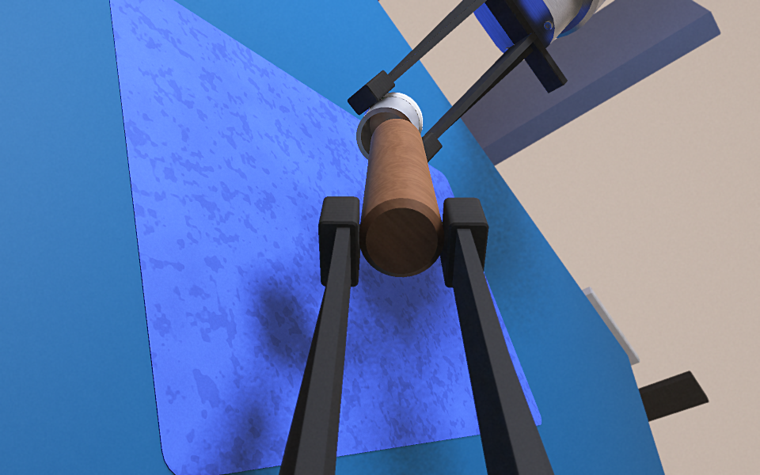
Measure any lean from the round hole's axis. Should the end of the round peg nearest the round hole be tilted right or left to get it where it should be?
right

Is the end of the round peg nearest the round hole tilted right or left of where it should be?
left

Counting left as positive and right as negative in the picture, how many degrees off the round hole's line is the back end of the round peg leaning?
-6°

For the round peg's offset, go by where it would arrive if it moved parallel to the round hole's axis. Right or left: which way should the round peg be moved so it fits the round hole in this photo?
left
